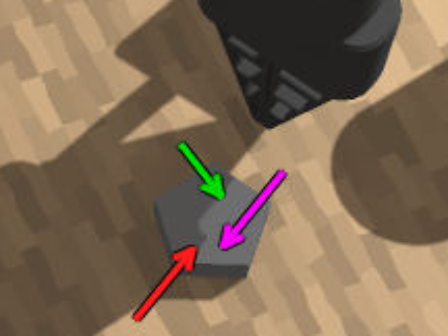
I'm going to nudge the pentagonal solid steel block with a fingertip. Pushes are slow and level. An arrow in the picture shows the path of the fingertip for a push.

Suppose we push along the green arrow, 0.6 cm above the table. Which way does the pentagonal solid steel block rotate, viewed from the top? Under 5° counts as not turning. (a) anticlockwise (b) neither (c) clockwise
c
